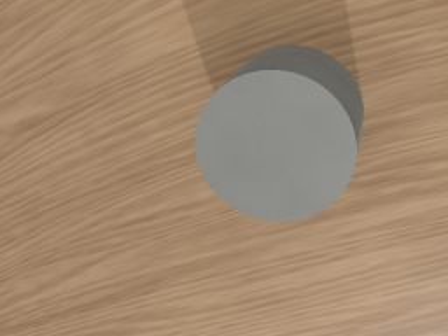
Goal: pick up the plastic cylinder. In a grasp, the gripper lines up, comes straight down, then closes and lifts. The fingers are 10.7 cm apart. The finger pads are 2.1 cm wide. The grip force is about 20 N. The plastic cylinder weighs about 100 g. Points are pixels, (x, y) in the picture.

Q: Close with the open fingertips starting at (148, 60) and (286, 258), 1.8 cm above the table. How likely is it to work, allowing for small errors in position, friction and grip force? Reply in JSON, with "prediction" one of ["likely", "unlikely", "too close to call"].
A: {"prediction": "unlikely"}
